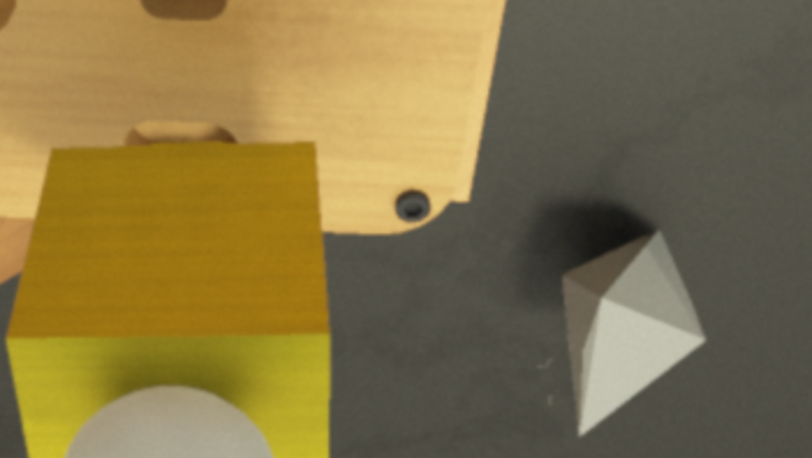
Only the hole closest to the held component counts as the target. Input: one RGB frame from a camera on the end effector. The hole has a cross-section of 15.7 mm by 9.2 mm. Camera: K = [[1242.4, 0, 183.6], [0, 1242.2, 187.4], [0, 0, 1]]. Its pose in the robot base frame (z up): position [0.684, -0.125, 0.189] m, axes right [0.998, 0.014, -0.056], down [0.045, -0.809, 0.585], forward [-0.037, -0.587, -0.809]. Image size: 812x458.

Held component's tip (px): (190, 169)
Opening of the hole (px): (181, 150)
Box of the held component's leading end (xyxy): [132, 141, 249, 196]
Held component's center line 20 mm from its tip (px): (183, 274)
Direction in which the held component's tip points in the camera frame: [0.05, -0.59, 0.81]
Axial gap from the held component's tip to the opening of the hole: 13 mm
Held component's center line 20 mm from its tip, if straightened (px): (181, 274)
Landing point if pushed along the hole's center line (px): (196, 112)
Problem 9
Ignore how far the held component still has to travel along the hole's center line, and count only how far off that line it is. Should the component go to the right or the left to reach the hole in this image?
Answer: The left
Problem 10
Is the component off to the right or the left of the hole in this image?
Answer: The right
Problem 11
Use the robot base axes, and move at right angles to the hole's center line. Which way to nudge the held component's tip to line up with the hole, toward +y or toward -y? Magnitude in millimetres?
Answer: 6 mm -y
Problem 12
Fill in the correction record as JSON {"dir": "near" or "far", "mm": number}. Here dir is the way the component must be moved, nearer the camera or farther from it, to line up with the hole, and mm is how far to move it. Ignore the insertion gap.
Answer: {"dir": "far", "mm": 6}
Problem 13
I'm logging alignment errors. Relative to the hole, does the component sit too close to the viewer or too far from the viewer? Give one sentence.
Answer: It sits too close to the viewer.
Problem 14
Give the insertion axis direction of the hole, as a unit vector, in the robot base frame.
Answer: [0.00, 0.00, -1.00]
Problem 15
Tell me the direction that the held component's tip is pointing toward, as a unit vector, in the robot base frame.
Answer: [-0.01, 0.00, -1.00]
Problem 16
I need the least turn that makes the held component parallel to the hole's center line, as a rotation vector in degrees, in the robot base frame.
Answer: [0, -1, 0]
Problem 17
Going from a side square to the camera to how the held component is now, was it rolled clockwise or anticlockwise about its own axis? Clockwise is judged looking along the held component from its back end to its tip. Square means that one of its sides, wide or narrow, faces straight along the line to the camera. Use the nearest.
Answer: Anticlockwise
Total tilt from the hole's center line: 1 degree
